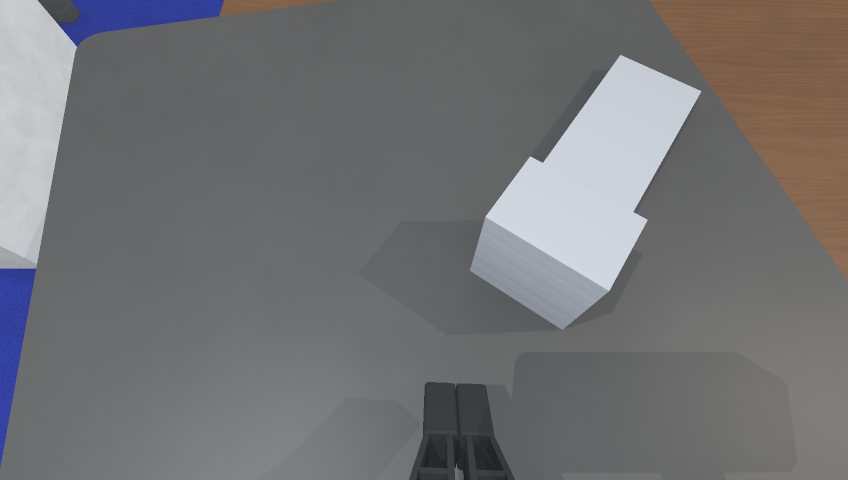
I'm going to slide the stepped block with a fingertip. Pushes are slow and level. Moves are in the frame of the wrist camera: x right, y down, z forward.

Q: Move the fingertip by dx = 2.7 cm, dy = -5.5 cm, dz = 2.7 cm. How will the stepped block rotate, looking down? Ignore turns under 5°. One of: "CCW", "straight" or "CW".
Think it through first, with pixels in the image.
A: The push goes from (454, 399) to (525, 217).
In the image, it goes mostly up.
The center of mass is at (579, 198). Projected to the push's height, it's at (587, 186).
The push's line passes left of the center of mass.
Pushing up, left of the center of mass, turns it clockwise.
Answer: CW
